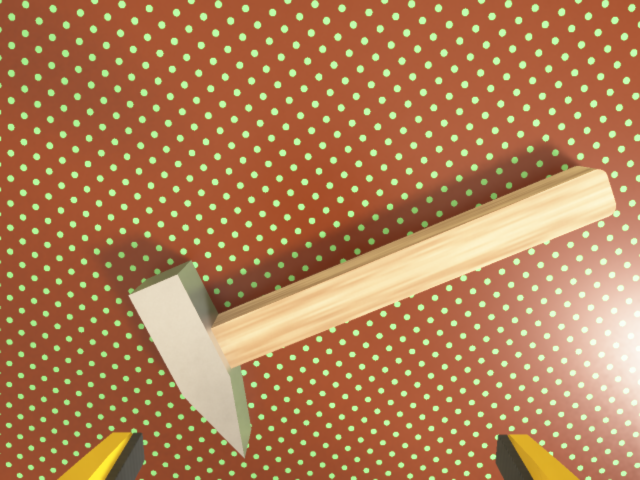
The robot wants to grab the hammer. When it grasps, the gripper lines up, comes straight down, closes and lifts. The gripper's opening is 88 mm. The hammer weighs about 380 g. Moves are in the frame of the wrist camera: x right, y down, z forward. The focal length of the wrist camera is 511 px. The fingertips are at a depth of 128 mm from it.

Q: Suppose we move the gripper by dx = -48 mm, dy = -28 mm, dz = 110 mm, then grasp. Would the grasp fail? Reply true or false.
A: true

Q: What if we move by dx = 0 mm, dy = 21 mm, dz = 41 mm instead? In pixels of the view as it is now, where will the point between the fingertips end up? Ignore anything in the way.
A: (319, 461)

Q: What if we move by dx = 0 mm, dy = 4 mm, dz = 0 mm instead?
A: (321, 462)

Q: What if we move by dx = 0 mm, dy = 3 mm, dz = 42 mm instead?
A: (319, 404)
